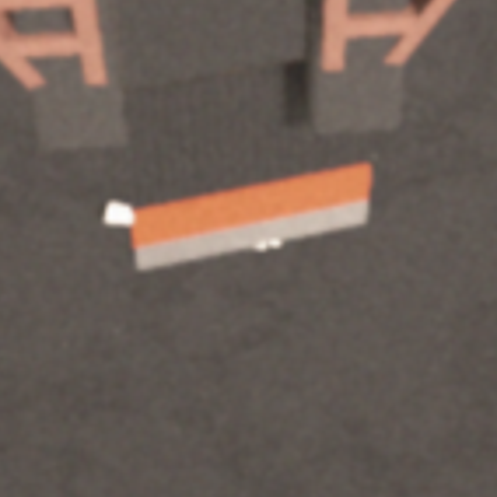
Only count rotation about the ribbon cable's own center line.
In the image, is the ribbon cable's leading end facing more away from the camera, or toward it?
away
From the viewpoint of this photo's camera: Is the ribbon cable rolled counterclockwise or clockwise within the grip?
counterclockwise
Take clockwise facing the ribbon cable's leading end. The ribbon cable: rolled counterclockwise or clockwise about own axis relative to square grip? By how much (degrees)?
10.7 degrees clockwise
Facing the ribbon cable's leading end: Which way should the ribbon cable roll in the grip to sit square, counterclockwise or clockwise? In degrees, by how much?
10.7 degrees counterclockwise
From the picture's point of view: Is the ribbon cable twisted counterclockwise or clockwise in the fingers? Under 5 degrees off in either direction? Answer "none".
counterclockwise
